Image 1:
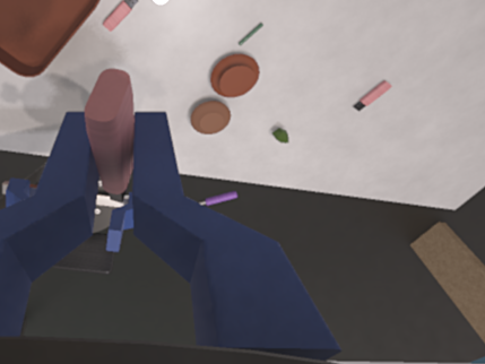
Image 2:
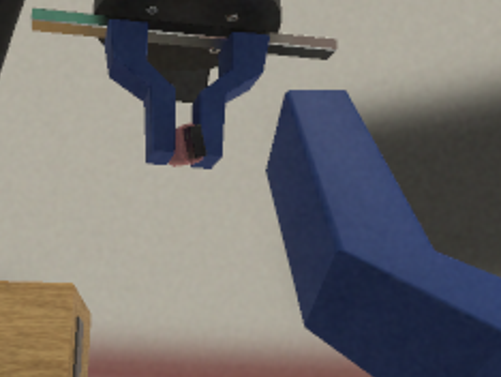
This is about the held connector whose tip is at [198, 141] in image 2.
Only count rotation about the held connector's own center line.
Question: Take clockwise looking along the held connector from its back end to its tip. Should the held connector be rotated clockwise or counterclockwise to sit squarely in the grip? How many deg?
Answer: Counterclockwise, 16°

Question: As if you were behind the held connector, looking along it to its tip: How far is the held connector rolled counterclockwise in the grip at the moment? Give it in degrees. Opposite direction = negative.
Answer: -16

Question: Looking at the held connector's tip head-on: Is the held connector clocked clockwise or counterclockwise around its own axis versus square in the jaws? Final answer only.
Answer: Counterclockwise
